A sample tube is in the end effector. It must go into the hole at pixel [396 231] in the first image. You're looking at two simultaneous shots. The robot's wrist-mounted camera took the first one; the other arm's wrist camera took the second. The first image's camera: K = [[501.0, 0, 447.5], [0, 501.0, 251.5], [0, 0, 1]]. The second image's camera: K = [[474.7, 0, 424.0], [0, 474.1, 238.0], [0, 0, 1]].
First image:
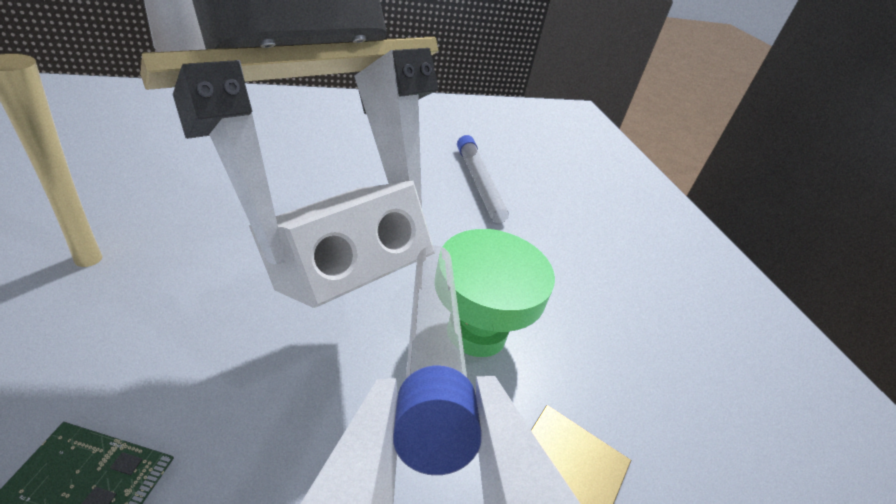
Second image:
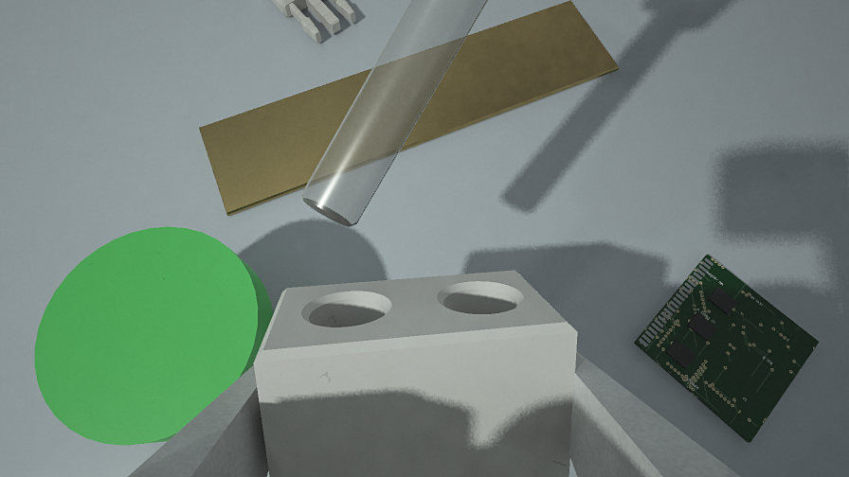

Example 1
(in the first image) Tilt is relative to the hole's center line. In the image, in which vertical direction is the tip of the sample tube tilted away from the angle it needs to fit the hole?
Up

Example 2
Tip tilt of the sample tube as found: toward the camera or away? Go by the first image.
As found, the tip is tilted 30° away from the camera.

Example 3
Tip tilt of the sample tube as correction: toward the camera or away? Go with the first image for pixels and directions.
As correction, the tip should be tilted 30° toward the camera.

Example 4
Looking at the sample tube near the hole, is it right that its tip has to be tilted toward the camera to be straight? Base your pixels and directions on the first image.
Yes

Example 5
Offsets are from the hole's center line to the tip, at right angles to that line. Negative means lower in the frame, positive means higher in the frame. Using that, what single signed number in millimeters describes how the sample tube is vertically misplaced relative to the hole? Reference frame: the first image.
-10.2 mm

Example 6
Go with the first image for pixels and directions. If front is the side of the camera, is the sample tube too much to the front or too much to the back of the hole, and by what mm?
Too much to the back, 8.2 mm.

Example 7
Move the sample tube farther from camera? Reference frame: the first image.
No

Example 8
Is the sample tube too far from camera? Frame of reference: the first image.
Yes
